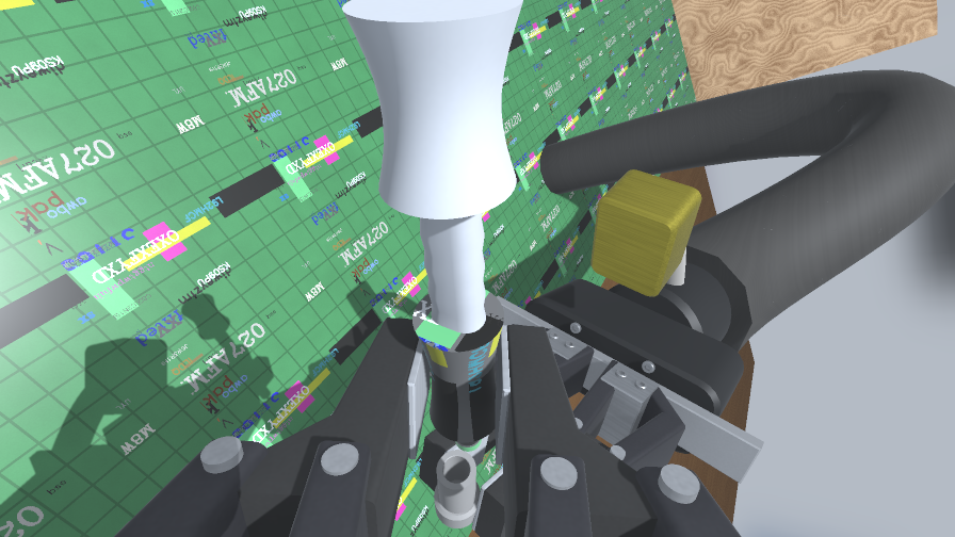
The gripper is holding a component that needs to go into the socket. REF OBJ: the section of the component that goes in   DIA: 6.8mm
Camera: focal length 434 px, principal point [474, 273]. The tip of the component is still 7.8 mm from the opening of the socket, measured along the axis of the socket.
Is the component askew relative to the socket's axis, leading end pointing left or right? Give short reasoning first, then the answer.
Leading end at [468, 439]
50 mm back along its center line: [457, 302]
If it were straight, that would be at [469, 302]
The difference has a component of 11.6 px left
At about 5.57 px/mm, that's 11.6 / 5.57 = 2.1 mm
Its rear end leans asin(2.1 / 50) = 2° that way, so its leading end points right
Answer: Right

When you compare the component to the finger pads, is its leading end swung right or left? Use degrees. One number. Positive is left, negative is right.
-4

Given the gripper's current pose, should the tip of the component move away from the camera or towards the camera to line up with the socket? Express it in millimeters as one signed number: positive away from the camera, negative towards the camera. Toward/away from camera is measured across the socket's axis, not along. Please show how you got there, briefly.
Leading end at [468, 439], socket at [456, 469]
Gap along the axis ≈ 7.8 mm
Pushed straight in, it lands at [468, 453]
Its miss has a component of 15.3 px away from the camera
Scale that way ≈ 3.73 px/mm
Offset = 15.3 / 3.73 = 4.1 mm
Answer: -4.1

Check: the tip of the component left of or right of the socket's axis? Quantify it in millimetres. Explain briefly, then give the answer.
Leading end at [468, 439], socket at [456, 469]
Gap along the axis ≈ 7.8 mm
Pushed straight in, it lands at [468, 453]
Its miss has a component of 12.1 px right
Scale that way ≈ 3.78 px/mm
Offset = 12.1 / 3.78 = 3.2 mm
Answer: Right, 3.2 mm
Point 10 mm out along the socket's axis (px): [455, 450]
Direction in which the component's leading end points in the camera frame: [0.03, 0.75, 0.66]
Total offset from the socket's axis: 5.2 mm
